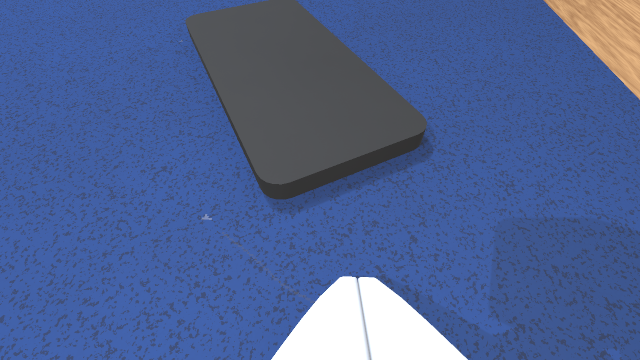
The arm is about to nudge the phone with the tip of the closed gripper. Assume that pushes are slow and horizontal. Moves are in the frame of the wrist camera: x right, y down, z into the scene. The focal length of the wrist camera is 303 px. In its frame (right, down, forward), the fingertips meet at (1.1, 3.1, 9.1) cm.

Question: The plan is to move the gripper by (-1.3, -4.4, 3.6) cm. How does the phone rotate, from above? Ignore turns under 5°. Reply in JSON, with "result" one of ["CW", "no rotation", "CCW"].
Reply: {"result": "no rotation"}

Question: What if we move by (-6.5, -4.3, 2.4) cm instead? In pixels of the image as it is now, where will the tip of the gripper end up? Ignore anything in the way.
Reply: (178, 146)

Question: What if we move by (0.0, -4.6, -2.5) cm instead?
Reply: (371, 108)
